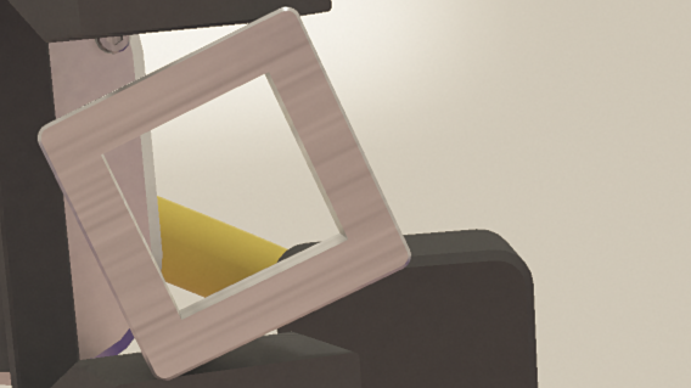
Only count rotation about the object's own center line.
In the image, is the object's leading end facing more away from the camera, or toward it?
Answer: toward
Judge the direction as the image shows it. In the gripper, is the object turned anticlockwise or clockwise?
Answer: anticlockwise
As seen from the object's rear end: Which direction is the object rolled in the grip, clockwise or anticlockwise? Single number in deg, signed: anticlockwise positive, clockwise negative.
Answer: -21
